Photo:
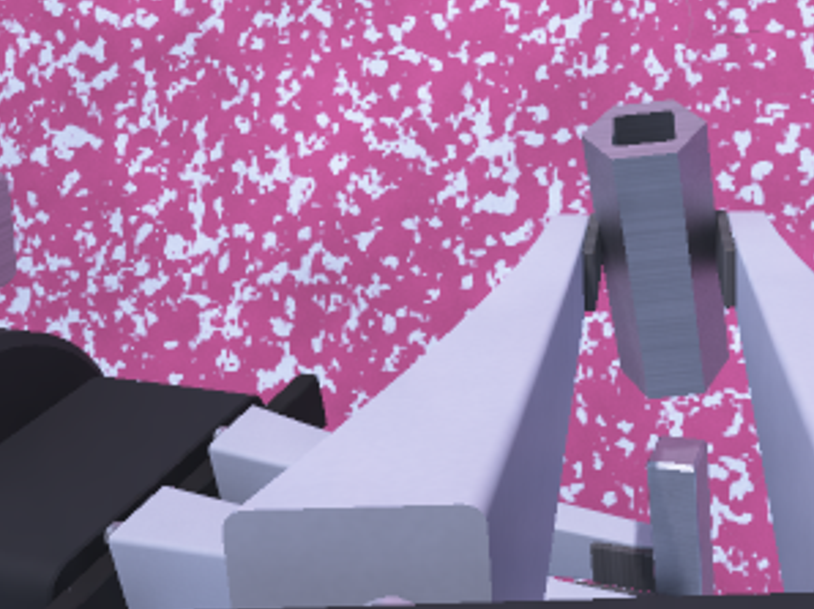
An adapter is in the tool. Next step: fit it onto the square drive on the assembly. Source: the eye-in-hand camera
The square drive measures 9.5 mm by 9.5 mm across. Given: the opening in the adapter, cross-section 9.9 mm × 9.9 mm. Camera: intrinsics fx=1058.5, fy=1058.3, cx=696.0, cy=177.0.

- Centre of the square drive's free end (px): (676, 450)
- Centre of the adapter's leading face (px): (675, 364)
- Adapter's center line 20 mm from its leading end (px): (663, 277)
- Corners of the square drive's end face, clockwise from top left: (662, 435), (703, 439), (692, 465), (650, 460)
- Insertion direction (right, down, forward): [0.05, 0.93, 0.37]
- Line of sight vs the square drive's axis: 54°
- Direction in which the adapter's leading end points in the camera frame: [0.09, 0.84, 0.53]
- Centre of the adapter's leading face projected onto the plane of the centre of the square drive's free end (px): (679, 437)
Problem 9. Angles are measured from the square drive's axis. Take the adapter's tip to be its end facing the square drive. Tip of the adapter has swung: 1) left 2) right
2
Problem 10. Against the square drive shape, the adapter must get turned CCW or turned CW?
CW
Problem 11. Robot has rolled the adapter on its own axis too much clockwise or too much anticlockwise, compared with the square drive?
anticlockwise
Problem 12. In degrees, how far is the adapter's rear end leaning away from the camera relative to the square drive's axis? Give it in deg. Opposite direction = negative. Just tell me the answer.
-10
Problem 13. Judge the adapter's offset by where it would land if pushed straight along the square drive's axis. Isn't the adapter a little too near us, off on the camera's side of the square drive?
No
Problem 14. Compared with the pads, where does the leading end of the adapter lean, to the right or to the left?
Right
